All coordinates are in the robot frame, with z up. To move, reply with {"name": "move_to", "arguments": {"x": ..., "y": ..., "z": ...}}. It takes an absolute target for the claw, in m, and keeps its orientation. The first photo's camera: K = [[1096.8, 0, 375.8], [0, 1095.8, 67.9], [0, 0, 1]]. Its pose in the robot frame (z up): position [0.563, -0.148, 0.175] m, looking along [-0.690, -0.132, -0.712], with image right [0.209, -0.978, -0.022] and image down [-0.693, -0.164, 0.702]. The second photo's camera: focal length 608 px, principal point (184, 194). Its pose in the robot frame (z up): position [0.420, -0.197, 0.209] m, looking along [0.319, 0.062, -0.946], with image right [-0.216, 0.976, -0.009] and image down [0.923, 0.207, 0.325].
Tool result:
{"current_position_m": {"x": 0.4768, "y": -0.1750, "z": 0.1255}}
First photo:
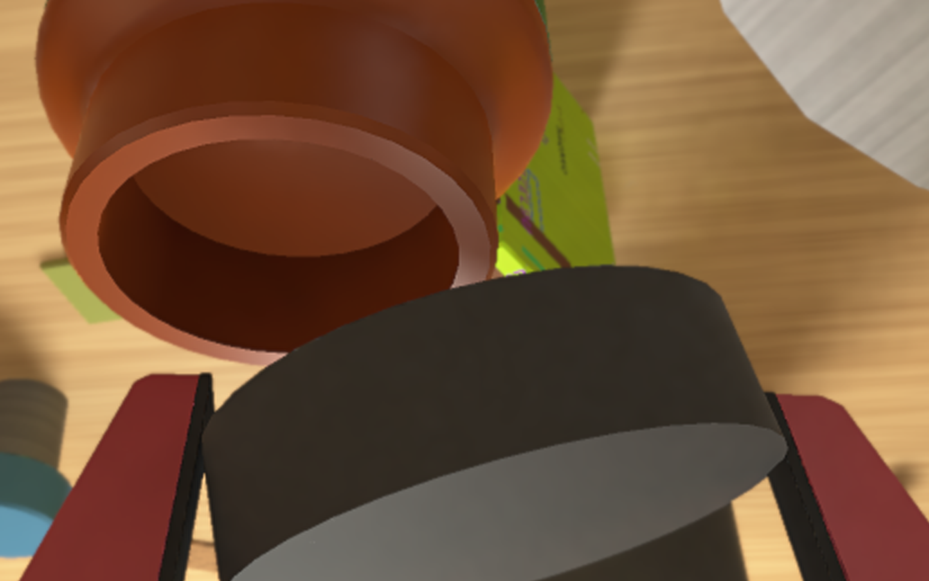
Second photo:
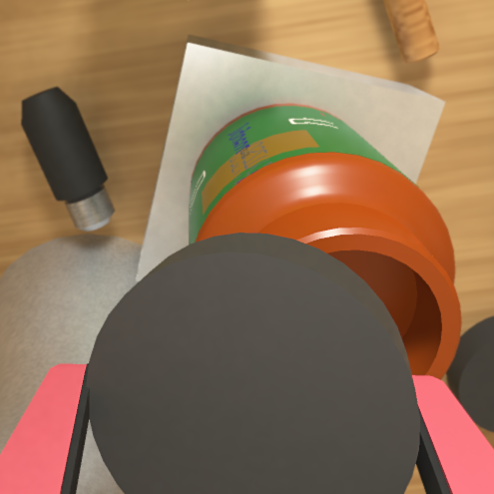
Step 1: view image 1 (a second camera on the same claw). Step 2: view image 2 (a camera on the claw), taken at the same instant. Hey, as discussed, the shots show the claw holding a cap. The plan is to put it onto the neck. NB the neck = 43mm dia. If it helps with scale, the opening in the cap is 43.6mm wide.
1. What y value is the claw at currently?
-0.1750 m
